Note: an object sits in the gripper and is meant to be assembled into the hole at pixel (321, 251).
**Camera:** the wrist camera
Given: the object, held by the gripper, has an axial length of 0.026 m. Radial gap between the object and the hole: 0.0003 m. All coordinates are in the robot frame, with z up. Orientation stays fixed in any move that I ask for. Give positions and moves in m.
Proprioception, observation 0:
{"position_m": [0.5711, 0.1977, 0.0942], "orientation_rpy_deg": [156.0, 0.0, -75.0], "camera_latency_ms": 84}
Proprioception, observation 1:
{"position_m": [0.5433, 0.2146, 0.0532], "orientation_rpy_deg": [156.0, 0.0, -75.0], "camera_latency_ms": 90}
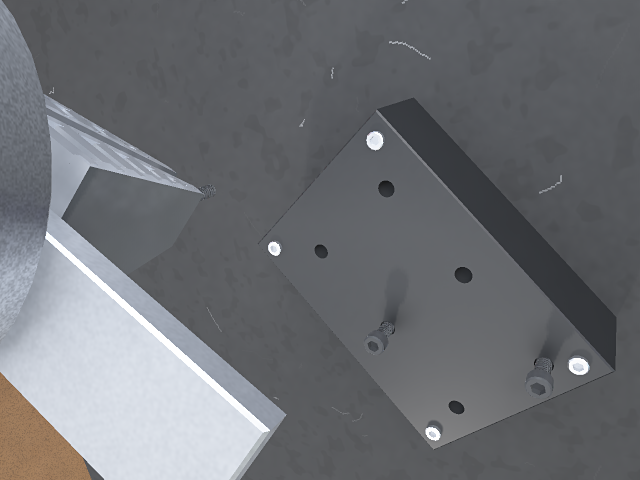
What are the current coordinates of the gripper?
[0.5433, 0.2146, 0.0532]
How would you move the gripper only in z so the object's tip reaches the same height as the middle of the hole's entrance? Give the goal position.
[0.5433, 0.2146, 0.0447]
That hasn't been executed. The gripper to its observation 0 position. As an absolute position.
[0.5711, 0.1977, 0.0942]
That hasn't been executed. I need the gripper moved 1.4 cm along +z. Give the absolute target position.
[0.5433, 0.2146, 0.0672]
